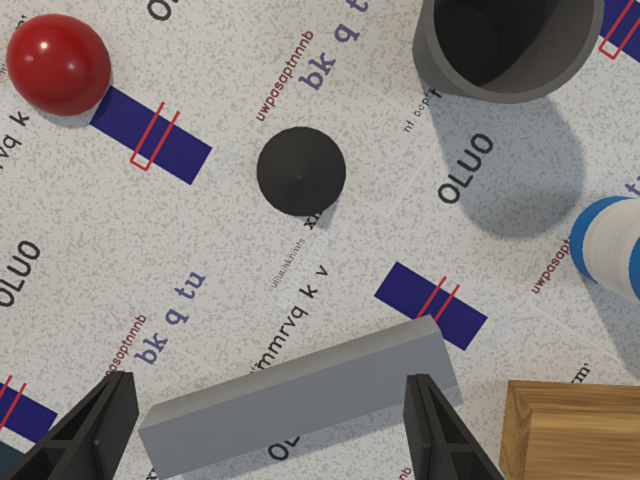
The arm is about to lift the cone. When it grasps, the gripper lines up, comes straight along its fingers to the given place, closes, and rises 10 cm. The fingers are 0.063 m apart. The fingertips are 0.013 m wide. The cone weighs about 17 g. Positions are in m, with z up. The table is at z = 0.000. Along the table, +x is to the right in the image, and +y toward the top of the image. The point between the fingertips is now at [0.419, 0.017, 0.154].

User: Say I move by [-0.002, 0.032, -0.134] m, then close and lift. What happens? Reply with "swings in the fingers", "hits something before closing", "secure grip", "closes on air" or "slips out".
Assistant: slips out
